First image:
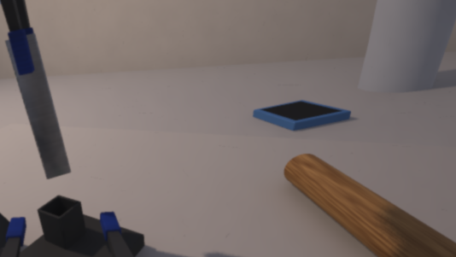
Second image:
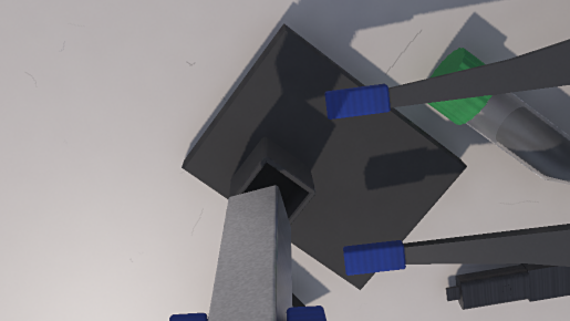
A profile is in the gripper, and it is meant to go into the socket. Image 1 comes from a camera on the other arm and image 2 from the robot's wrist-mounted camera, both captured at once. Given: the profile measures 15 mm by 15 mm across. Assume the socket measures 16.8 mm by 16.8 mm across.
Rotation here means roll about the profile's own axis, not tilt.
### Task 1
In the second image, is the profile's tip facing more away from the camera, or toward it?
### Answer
Away
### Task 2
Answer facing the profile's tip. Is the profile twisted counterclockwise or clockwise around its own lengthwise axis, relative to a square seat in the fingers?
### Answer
Clockwise
